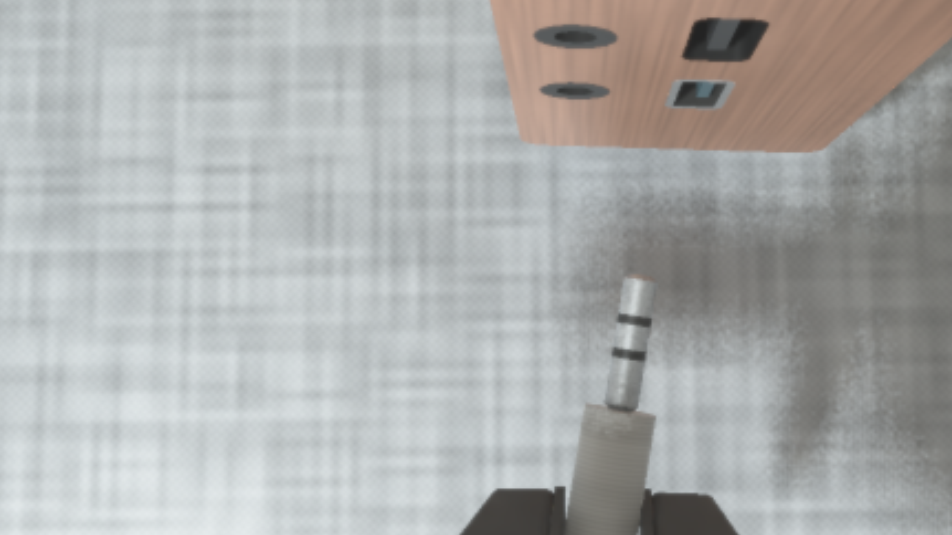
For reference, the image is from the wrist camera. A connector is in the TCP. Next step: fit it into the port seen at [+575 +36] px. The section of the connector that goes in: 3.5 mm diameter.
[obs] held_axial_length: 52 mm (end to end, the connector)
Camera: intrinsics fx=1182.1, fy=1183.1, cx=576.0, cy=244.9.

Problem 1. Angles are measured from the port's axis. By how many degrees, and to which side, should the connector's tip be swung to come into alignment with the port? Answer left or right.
8 degrees, left
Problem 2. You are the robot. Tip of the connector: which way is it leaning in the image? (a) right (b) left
a
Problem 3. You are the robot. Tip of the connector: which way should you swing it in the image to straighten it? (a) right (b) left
b
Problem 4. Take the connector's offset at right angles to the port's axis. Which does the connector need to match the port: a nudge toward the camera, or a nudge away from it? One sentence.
It needs a nudge toward the camera.
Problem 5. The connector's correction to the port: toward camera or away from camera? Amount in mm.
Toward camera, 9.0 mm.
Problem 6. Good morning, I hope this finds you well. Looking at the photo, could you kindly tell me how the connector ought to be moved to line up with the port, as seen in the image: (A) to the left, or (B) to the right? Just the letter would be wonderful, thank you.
A
